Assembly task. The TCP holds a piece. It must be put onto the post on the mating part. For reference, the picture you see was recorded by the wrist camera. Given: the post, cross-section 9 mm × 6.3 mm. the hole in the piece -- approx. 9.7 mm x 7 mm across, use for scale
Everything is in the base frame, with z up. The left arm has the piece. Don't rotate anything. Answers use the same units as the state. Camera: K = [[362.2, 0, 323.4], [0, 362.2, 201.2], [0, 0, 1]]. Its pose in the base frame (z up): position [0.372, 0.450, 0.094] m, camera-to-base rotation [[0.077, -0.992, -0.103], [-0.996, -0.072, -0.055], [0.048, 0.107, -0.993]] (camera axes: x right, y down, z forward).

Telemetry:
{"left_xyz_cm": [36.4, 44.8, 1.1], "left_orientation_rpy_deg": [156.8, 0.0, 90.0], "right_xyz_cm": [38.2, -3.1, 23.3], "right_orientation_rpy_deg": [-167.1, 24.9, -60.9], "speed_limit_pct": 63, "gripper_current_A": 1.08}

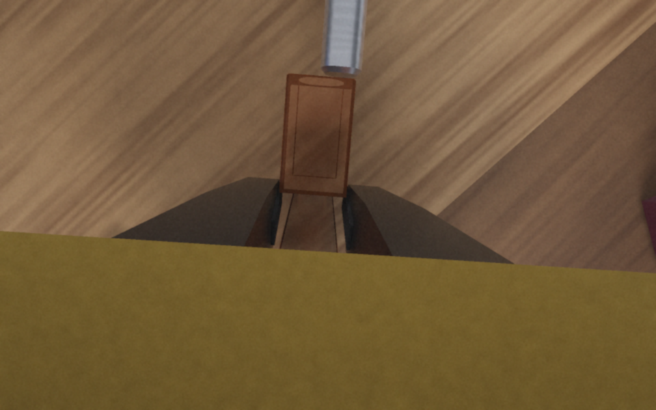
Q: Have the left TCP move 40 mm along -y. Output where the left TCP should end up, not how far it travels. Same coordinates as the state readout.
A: [36.4, 40.8, 1.1]
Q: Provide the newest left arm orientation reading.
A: [156.8, 0.0, 90.0]
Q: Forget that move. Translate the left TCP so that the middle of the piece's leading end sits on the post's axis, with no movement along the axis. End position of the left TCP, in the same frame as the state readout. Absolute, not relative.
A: [36.4, 44.4, 0.9]
